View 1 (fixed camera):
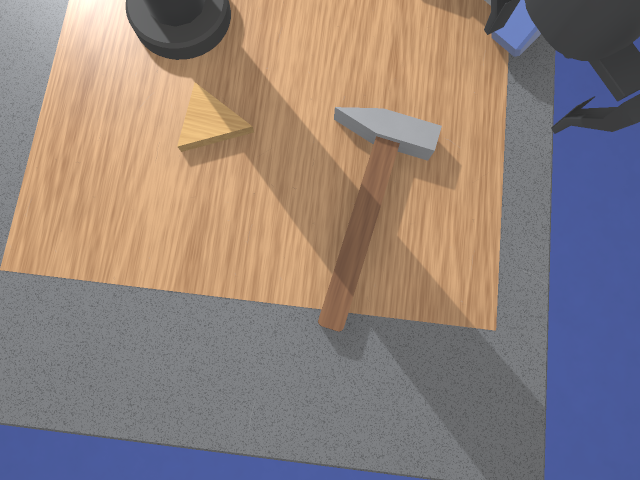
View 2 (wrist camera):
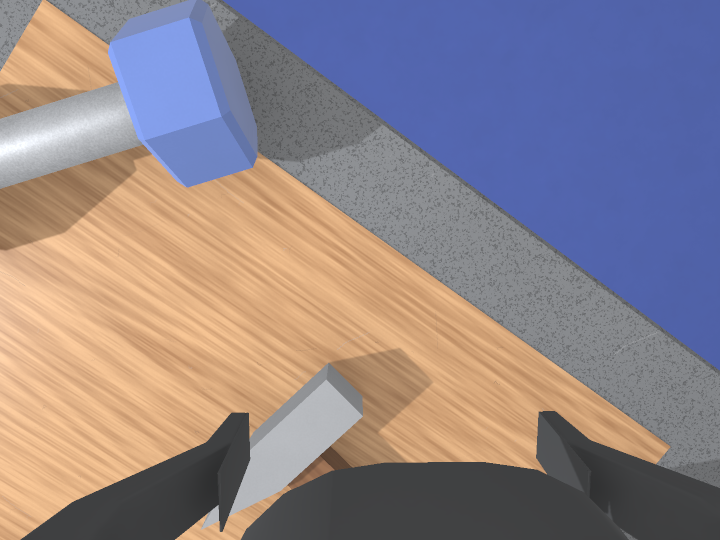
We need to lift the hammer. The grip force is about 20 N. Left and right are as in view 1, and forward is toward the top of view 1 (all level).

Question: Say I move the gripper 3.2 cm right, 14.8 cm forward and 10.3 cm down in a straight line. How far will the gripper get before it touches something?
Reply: About 13.6 cm
